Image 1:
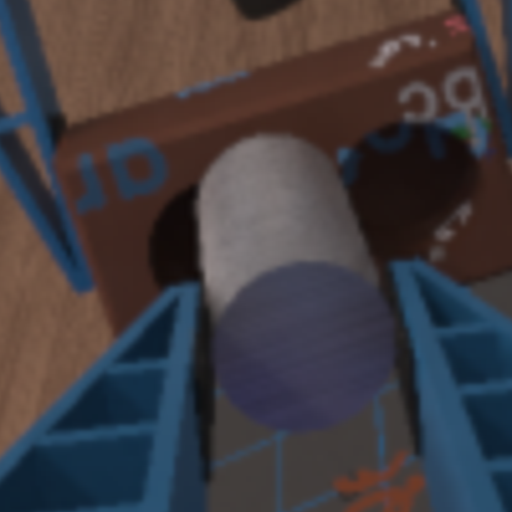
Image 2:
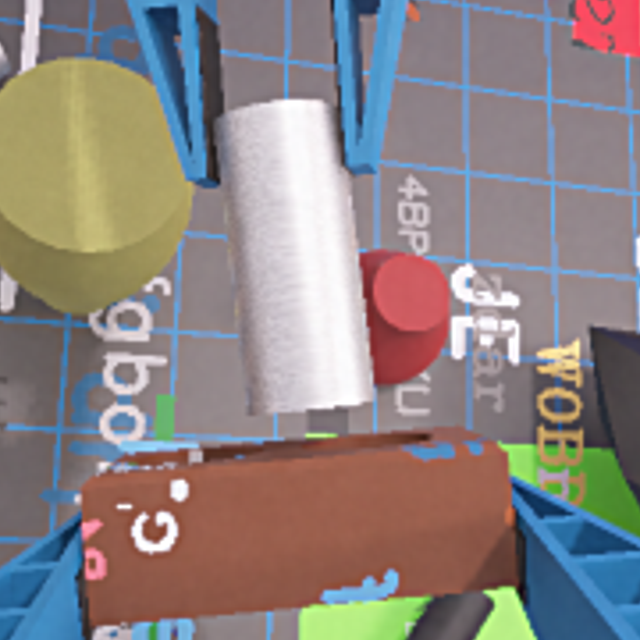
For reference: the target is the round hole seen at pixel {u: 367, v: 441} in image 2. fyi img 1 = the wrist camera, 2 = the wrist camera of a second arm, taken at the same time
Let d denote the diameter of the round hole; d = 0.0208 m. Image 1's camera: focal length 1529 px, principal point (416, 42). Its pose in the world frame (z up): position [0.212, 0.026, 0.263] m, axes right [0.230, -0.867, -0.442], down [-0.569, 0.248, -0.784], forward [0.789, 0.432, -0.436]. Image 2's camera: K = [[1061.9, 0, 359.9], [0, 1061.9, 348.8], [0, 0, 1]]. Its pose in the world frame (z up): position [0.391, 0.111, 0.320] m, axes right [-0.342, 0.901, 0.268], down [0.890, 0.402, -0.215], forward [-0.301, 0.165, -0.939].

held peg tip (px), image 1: (271, 204)
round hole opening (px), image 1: (225, 250)
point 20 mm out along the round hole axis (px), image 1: (225, 306)
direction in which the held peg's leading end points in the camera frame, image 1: [-0.17, -0.24, 0.96]
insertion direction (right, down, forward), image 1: [-0.12, -0.21, 0.97]
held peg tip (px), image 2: (311, 407)
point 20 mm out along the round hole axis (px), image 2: (357, 313)
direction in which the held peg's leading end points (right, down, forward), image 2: [0.12, 0.99, -0.03]
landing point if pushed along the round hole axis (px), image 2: (315, 449)
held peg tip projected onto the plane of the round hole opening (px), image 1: (270, 190)
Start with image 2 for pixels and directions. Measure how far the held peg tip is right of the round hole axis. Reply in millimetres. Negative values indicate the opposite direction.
-8.0
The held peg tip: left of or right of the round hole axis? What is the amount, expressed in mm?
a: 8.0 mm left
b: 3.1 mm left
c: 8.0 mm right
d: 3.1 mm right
a
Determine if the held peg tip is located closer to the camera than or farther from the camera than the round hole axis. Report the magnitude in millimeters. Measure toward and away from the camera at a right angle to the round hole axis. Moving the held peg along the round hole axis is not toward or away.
closer, 6.7 mm
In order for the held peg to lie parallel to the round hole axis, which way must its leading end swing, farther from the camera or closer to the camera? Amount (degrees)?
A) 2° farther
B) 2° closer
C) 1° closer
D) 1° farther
A
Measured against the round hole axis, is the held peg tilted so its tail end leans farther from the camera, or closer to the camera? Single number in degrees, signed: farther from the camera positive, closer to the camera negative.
2
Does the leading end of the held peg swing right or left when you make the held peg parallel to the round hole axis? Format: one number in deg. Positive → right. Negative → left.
-2
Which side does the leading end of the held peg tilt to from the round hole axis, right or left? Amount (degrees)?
right, 2°
